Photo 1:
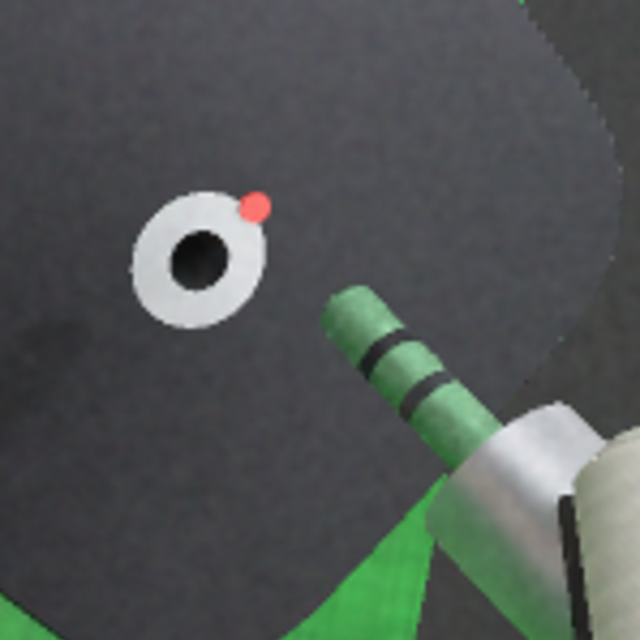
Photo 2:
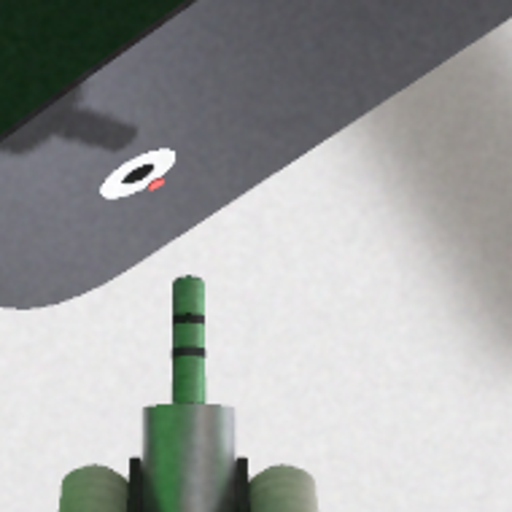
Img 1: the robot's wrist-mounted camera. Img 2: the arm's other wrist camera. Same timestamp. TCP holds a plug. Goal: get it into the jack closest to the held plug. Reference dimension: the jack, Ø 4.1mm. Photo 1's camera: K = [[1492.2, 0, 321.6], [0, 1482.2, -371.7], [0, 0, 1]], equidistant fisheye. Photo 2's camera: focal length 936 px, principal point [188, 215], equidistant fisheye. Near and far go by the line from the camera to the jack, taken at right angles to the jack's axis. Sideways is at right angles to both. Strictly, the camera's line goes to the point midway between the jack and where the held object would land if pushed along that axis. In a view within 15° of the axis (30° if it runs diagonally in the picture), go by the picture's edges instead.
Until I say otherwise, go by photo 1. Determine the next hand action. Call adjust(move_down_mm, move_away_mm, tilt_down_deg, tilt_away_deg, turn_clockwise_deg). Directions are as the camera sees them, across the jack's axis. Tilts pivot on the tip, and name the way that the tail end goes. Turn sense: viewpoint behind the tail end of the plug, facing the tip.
adjust(2.3, -2.0, -15, -24, 0)
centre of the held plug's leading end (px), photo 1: [340, 303]
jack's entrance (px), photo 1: [199, 260]
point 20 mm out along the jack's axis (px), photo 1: [368, 369]
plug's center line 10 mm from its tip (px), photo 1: [452, 422]
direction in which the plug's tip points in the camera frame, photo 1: [-0.57, -0.37, 0.73]
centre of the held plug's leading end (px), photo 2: [188, 278]
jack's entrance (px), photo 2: [138, 173]
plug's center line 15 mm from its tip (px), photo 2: [188, 418]
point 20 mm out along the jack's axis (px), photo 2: [228, 335]
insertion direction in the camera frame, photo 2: [-0.47, -0.83, 0.30]
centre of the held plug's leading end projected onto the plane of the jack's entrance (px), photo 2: [137, 185]
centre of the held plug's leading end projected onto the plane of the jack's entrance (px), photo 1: [242, 245]

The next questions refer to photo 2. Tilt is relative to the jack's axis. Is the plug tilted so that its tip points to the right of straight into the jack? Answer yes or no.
yes
